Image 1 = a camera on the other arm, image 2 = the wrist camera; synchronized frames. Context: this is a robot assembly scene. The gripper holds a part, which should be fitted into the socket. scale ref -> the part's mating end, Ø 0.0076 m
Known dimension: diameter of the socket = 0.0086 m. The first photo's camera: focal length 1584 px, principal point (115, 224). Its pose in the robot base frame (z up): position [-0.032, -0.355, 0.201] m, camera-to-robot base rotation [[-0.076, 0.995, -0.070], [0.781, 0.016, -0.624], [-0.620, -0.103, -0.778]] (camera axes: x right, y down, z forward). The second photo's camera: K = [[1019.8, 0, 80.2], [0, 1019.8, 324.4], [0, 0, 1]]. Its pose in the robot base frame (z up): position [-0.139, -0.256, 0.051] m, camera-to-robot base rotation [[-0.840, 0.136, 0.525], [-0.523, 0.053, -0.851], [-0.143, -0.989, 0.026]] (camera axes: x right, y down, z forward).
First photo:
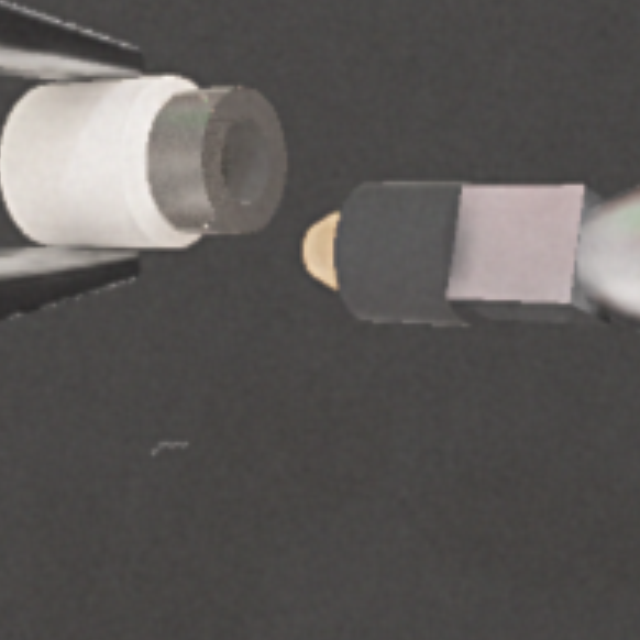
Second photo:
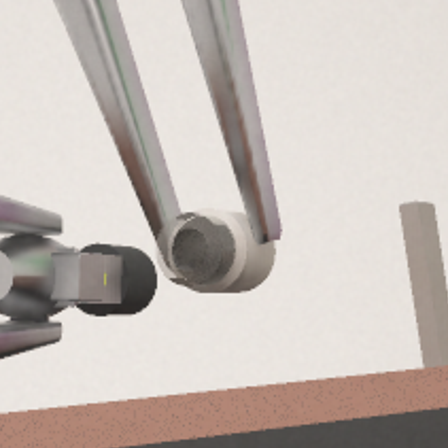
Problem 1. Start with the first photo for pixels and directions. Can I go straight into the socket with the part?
Not yet. Move the part 9.1 mm toward the top of the picture and 4.2 mm nearer to the camera. Then push it straight in.
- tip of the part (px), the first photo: (317, 250)
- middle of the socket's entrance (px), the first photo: (245, 160)
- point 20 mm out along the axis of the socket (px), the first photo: (422, 155)
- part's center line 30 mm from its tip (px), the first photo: (603, 256)
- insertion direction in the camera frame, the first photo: [-0.77, 0.00, 0.64]
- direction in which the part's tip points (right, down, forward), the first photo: [-0.76, -0.01, 0.65]
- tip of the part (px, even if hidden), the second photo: (141, 281)
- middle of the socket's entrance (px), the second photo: (188, 249)
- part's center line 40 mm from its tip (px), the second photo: (29, 276)
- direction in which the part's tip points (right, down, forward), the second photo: [0.52, -0.02, 0.85]
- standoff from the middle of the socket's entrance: 5.9 mm
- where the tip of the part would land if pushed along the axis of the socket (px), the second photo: (154, 281)
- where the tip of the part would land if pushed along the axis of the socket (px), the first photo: (269, 249)

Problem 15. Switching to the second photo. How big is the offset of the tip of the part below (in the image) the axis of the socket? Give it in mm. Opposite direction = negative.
+6.8
